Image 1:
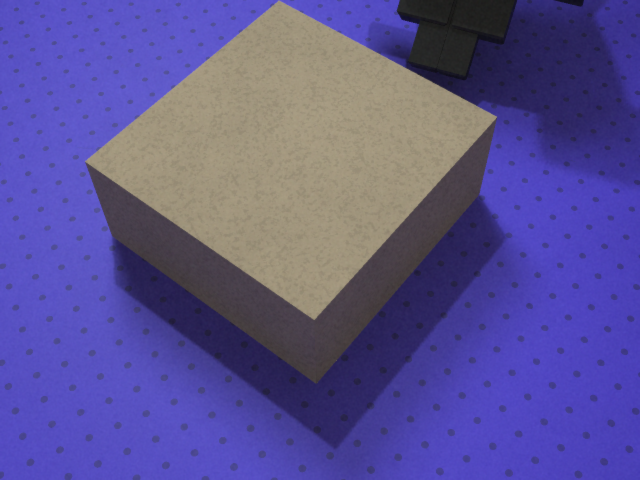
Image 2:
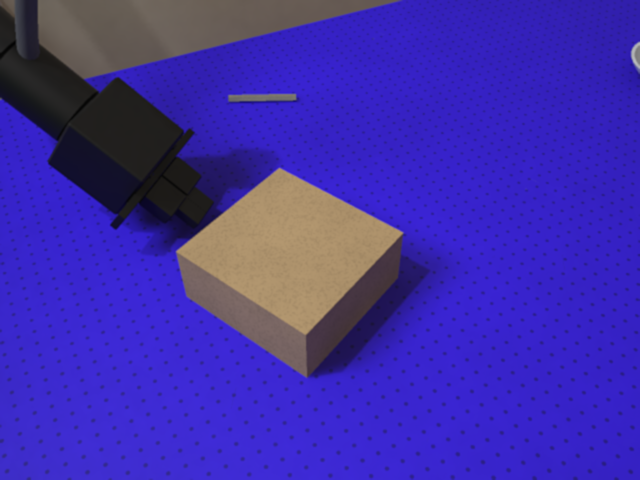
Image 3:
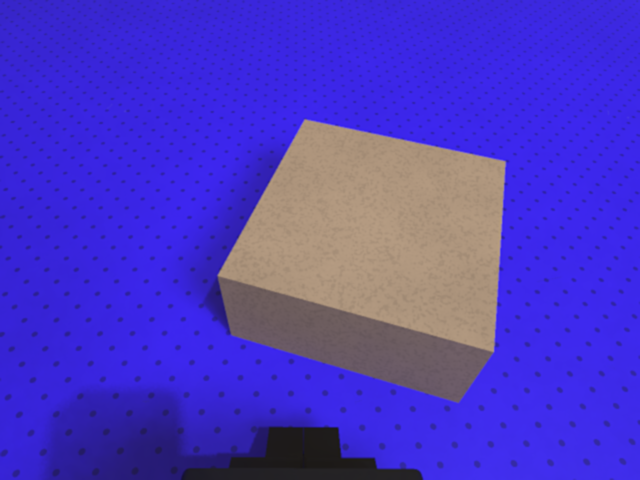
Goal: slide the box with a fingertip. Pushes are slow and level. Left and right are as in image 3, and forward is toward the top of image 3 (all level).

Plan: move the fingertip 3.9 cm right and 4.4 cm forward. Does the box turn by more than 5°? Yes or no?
Yes

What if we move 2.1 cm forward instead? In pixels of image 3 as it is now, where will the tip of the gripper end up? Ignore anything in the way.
(304, 381)

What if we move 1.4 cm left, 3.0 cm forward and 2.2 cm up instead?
(270, 336)
